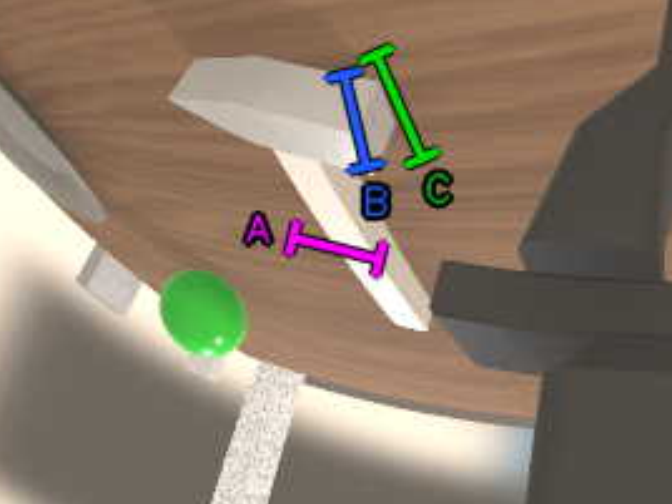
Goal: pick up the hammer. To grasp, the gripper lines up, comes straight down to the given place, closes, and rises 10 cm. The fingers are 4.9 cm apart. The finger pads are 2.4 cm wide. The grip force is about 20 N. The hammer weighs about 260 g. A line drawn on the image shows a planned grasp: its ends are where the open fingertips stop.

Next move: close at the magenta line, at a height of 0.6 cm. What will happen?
A finger hits the hammer on the way in.
